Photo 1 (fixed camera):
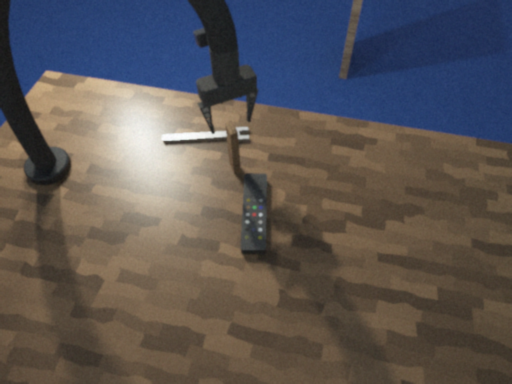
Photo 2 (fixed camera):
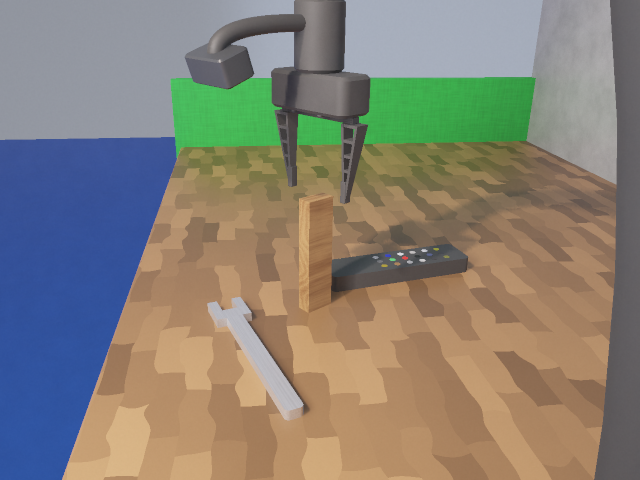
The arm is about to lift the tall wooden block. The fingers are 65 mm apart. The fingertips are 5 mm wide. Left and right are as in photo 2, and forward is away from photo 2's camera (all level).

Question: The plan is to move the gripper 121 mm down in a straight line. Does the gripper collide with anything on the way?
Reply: Yes
